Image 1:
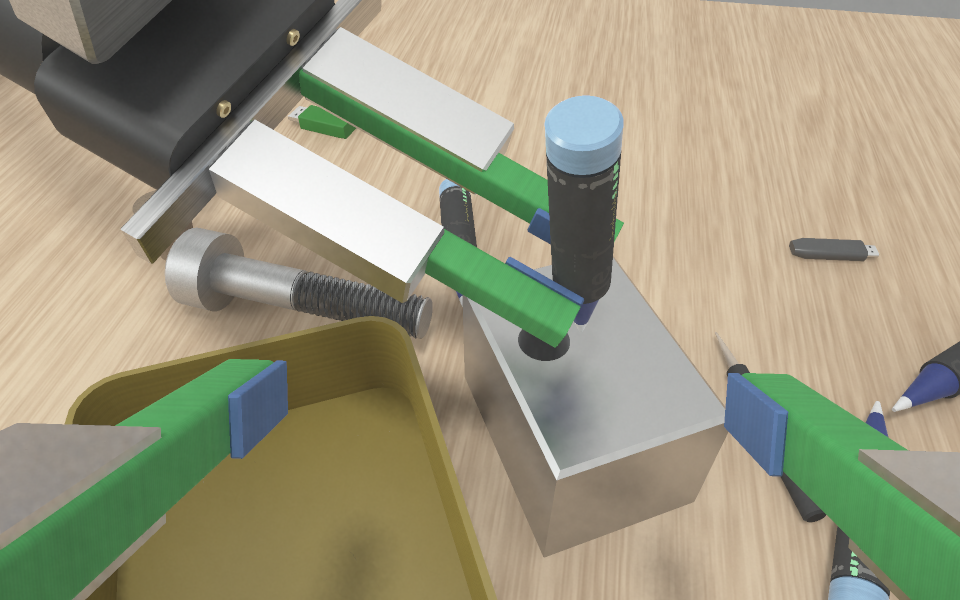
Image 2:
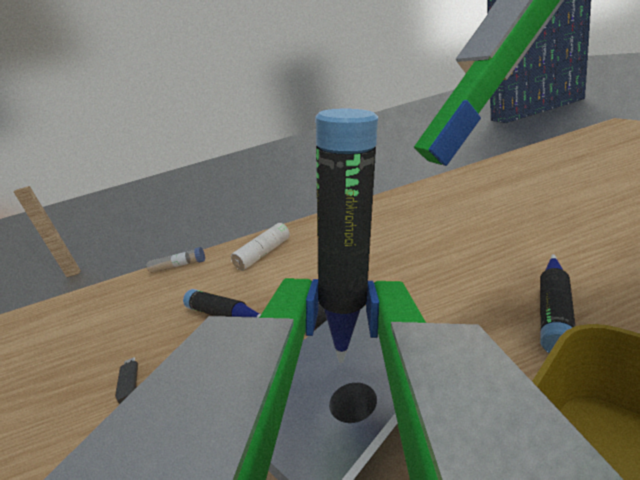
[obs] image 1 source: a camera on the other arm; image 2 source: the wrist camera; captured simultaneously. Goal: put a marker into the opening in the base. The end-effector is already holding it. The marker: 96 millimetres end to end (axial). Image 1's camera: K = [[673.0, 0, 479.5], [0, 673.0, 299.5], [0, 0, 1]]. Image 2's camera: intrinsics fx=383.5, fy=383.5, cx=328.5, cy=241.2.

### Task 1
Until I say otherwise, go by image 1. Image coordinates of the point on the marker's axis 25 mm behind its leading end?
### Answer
[581, 290]
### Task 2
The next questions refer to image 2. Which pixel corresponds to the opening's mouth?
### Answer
[352, 401]
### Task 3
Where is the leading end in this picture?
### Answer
[341, 361]
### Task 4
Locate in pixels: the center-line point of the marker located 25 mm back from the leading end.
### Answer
[342, 311]
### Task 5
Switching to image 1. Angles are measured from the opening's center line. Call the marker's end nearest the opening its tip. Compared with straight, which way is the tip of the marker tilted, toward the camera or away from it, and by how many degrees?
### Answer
Away from the camera, 12°
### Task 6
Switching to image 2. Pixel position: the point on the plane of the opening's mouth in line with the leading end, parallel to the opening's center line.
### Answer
[345, 378]
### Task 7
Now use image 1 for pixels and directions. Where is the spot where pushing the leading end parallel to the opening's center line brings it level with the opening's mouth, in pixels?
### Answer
[577, 347]
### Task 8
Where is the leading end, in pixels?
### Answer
[580, 329]
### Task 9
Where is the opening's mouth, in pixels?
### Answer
[544, 340]
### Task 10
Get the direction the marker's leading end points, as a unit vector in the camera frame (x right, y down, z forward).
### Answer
[0.12, 0.53, 0.84]
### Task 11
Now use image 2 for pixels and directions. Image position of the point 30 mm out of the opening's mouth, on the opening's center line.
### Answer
[336, 342]
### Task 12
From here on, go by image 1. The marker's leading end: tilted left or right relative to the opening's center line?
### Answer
right
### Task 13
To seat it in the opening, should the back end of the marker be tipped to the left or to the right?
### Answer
right
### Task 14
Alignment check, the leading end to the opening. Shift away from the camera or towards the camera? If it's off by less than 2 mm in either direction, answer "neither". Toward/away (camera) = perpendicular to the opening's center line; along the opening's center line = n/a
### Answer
neither
